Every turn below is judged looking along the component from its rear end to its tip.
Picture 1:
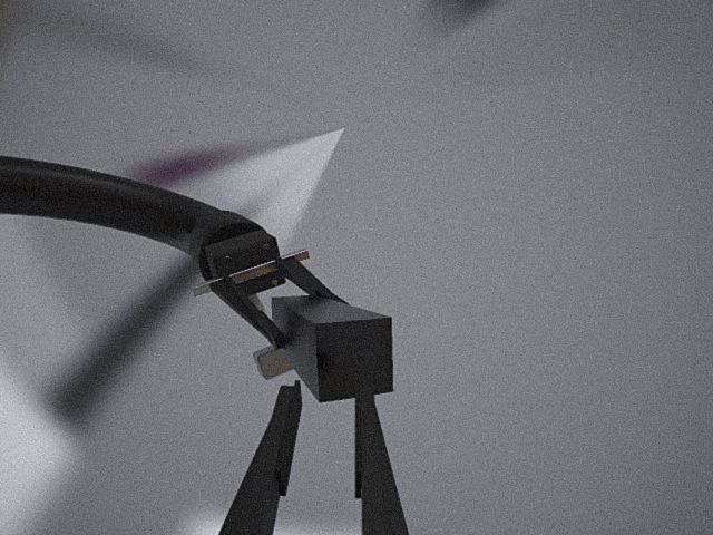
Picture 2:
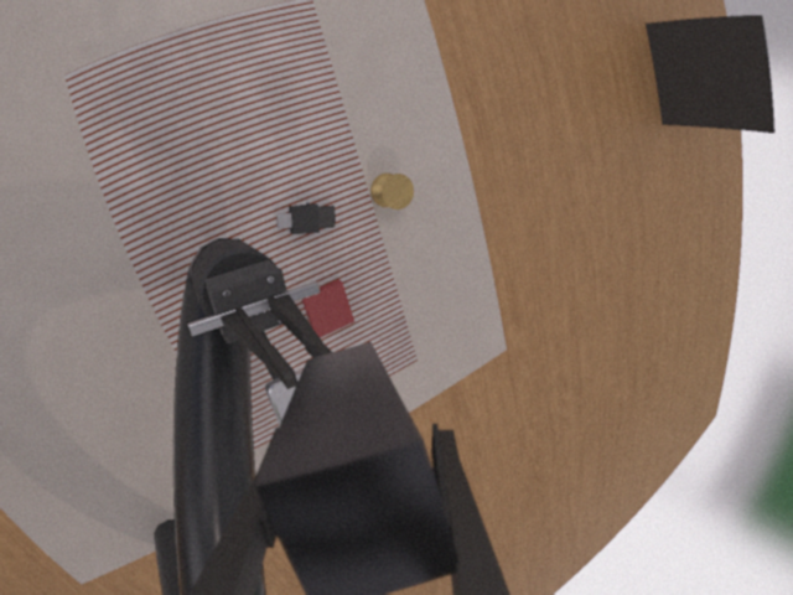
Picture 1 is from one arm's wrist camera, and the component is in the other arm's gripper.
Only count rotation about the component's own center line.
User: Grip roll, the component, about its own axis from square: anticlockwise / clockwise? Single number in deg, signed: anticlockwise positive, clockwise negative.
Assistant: 16
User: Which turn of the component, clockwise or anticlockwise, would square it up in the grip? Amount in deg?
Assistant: Clockwise, 16°
